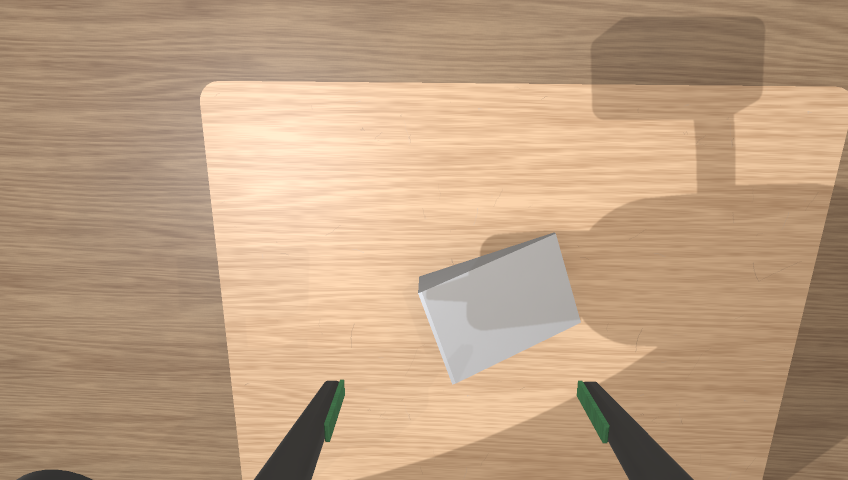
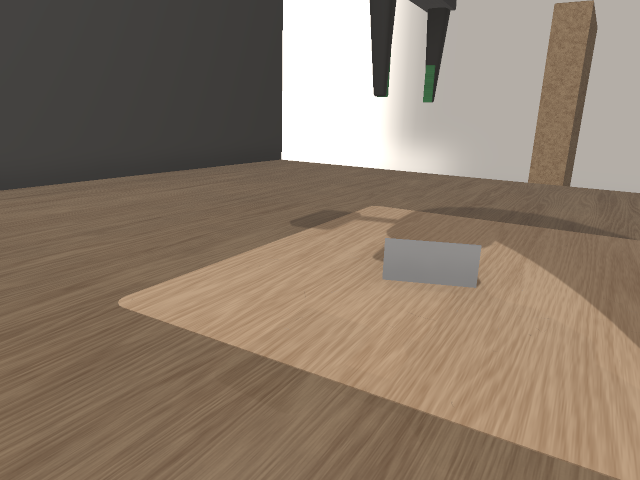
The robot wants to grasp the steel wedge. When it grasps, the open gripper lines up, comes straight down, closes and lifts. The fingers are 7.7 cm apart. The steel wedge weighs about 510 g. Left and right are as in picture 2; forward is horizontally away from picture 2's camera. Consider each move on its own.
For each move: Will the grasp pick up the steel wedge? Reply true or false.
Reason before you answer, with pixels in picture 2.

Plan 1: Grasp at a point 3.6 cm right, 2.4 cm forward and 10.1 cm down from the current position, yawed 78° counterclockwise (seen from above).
Open fingertips: (394, 243) and (496, 267)
Their height above the table: 0.6 cm
Way in: a finger hits the steel wedge at (392, 241).
Answer: false

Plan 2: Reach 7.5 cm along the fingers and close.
Open fingertips: (373, 237) and (417, 214)
Their height above the table: 3.2 cm
Way in: clear.
Between the pads: nothing. They close 0.6 cm short of it.
Answer: false
